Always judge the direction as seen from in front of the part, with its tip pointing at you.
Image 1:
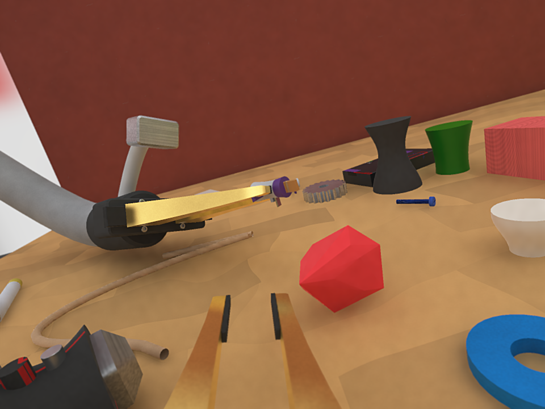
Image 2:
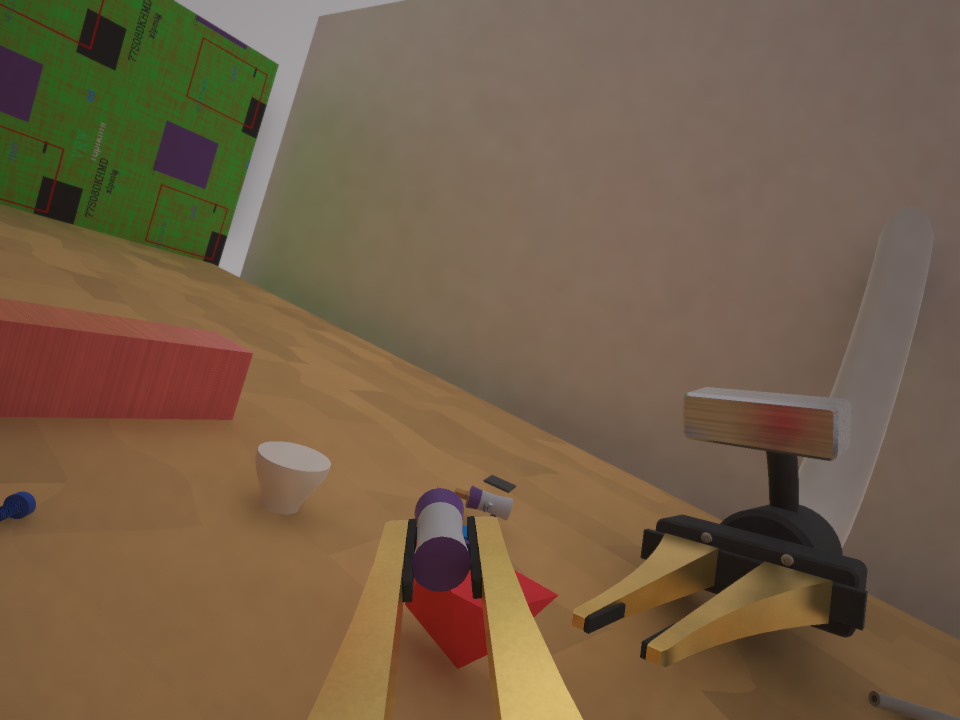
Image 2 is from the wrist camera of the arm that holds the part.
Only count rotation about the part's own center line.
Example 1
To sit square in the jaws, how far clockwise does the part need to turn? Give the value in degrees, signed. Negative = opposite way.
20
